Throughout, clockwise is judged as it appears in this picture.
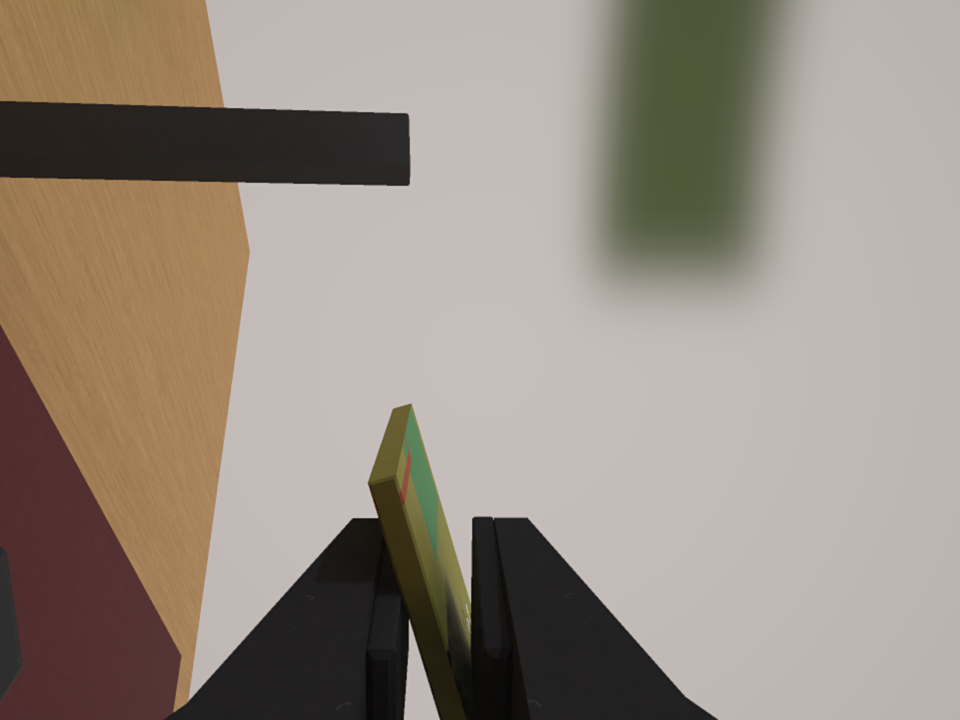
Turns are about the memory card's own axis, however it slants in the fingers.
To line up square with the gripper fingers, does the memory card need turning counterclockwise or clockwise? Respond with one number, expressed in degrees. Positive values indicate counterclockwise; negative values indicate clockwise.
-16

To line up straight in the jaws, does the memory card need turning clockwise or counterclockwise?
Clockwise
